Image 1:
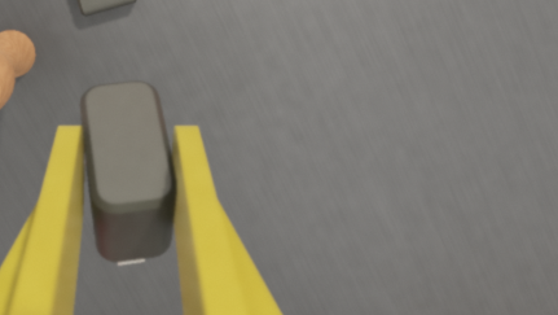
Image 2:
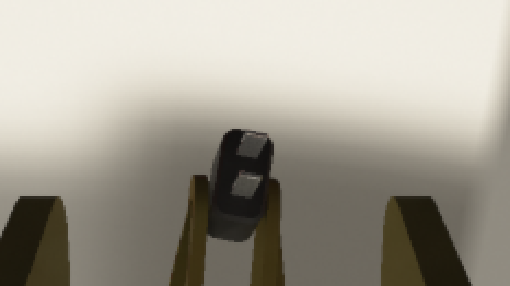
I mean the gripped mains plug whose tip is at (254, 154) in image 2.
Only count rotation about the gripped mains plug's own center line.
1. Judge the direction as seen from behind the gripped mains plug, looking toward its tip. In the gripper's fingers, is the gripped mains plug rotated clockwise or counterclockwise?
counterclockwise

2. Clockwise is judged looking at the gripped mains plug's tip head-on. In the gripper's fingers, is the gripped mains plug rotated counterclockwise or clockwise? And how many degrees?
clockwise, 8°
